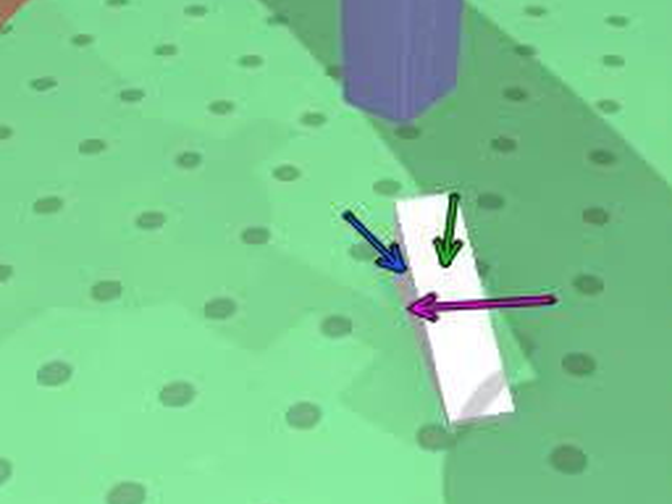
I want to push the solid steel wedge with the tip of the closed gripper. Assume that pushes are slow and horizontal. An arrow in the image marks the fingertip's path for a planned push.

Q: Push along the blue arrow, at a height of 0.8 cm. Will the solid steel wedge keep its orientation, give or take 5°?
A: Yes.
